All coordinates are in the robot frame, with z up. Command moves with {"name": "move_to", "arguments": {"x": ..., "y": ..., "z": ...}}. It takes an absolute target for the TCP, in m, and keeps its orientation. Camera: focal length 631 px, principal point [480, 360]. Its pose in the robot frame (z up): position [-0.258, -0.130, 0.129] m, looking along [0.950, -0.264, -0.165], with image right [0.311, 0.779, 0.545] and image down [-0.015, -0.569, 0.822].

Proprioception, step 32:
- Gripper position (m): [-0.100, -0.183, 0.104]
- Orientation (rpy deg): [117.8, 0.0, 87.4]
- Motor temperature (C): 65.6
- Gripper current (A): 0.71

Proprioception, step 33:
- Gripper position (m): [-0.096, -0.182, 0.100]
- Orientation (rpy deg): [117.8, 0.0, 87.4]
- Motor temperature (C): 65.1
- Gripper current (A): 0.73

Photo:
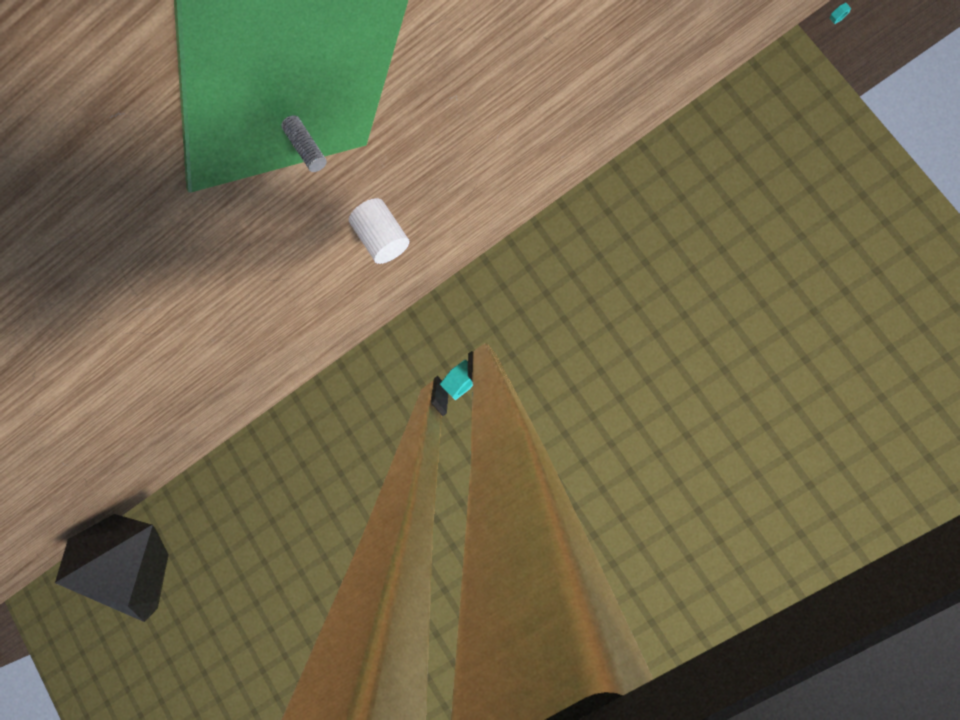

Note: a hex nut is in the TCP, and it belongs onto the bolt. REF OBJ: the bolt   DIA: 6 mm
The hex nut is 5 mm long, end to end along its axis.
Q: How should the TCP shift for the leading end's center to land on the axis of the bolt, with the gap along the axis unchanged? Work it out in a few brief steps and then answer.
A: Now at [-0.096, -0.182, 0.100]
Move by [-0.001, 0.000, 0.000]
x: -0.096 - 0.001 = -0.097
y: -0.182 + 0.000 = -0.182
z: 0.100 + 0.000 = 0.100
Answer: {"name": "move_to", "arguments": {"x": -0.097, "y": -0.182, "z": 0.100}}
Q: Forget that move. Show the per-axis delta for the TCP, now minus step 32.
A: [0.004, 0.001, -0.004]
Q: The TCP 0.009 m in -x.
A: {"name": "move_to", "arguments": {"x": -0.105, "y": -0.182, "z": 0.100}}
